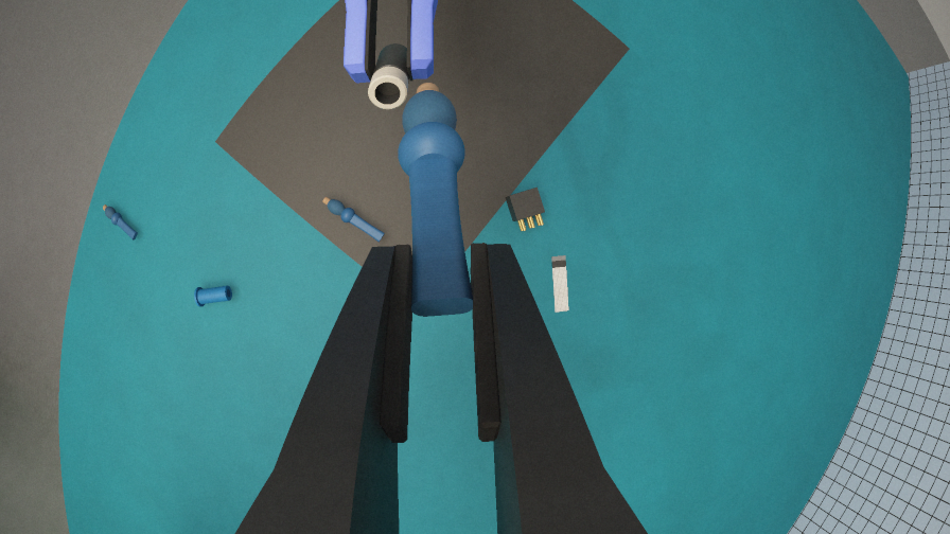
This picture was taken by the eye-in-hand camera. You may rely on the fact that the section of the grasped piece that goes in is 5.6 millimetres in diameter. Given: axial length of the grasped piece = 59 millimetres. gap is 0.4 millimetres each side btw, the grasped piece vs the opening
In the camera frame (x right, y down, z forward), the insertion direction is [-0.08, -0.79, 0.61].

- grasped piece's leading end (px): [427, 92]
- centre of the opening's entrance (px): [387, 93]
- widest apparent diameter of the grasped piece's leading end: 23 px
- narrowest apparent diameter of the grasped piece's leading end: 19 px
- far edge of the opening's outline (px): [386, 104]
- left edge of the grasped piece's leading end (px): [416, 91]
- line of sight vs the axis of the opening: 28°
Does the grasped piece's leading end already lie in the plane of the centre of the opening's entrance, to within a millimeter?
yes
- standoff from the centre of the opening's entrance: 0 mm
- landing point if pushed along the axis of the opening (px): [427, 91]
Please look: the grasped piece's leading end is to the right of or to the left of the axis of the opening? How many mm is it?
right, 10 mm
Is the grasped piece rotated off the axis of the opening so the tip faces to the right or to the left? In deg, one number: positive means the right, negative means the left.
-3
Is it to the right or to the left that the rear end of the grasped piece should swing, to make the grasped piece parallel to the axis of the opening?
left
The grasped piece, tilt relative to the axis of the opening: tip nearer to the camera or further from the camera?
nearer
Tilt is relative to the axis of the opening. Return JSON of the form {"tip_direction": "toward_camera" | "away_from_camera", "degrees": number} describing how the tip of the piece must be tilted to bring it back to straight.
{"tip_direction": "away_from_camera", "degrees": 2}
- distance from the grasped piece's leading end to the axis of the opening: 10 mm
